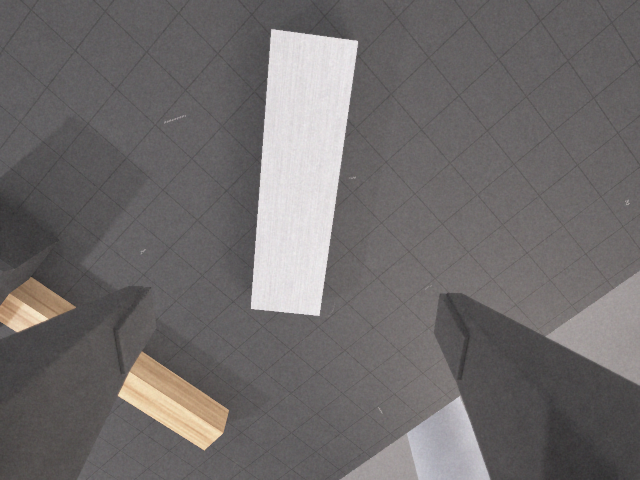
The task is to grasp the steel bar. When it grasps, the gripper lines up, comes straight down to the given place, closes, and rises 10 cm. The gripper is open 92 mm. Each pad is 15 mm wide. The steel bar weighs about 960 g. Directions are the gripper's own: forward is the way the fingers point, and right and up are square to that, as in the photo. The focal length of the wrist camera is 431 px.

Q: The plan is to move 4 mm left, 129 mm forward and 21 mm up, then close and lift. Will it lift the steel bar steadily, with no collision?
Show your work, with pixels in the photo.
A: Open fingertips: (220, 162) and (377, 166)
Their height above the table: 4 mm
Way in: clear.
The fingers overlap it by 13 mm from their tips.
Width at the pads: 44 mm
Once gripped, the pads press on it about 5° from head-on.
Weight: about 960 g
Center of mass: (298, 186), 12 mm horizontally from the middle of where it's gripped
The pads can hold that.
Answer: Yes.
